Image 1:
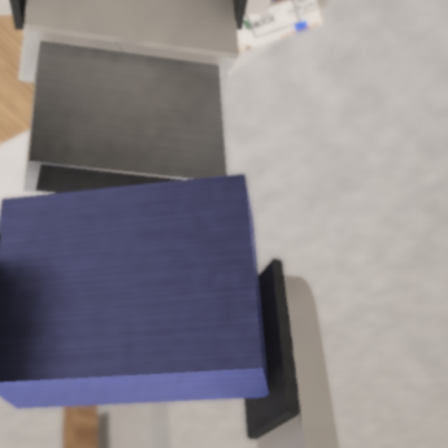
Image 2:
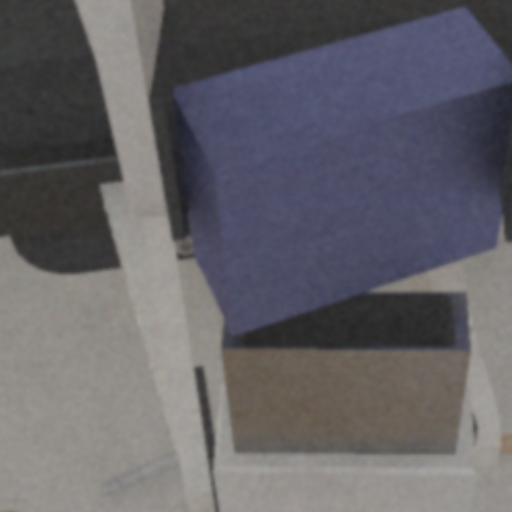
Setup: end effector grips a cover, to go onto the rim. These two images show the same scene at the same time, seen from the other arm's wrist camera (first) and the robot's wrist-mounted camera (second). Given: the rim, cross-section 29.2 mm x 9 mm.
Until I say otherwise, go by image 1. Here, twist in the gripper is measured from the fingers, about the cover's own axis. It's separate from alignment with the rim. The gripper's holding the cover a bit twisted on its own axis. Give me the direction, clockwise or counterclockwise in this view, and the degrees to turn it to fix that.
Clockwise, 24°
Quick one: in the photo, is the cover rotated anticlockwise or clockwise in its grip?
It's rotated anticlockwise in its grip.
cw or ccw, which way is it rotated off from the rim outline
ccw
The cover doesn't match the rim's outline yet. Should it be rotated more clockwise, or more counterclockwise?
It should be rotated more clockwise.
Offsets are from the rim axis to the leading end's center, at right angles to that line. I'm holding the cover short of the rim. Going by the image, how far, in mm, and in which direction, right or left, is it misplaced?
0.9 mm, right
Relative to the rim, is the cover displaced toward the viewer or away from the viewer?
Toward the viewer
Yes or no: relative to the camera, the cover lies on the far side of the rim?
No
